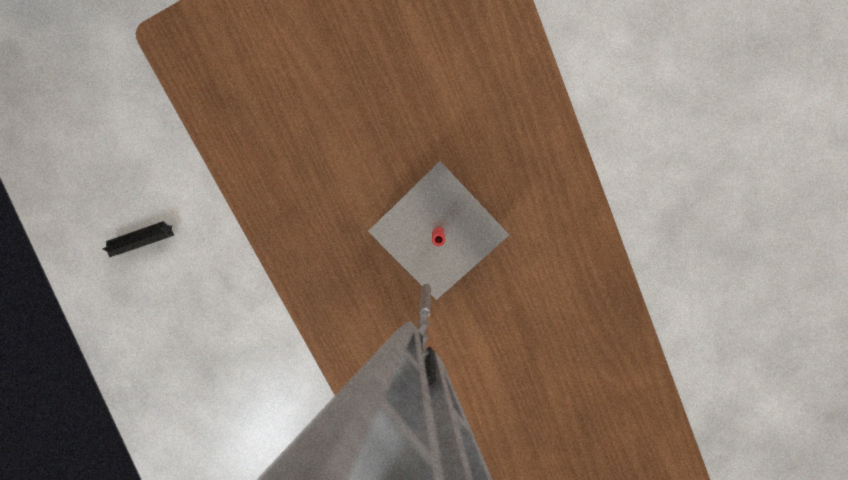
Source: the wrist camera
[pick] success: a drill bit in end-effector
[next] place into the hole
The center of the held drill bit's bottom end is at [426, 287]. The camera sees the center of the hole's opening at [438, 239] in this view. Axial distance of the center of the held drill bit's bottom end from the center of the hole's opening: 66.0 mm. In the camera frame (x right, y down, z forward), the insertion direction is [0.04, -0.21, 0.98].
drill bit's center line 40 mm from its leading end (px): [423, 326]
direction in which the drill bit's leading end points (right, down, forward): [0.04, -0.21, 0.98]
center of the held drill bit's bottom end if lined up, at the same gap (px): [439, 271]
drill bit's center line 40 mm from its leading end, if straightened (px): [423, 326]
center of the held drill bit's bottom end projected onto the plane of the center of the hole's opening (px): [428, 252]
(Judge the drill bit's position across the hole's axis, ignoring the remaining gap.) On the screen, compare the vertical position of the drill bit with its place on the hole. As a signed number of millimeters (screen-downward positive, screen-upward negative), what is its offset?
+7.7 mm
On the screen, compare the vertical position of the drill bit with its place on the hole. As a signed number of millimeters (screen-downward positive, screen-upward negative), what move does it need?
-7.7 mm
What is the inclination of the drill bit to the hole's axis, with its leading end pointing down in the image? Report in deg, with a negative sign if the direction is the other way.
0
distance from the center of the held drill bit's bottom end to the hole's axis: 9.7 mm
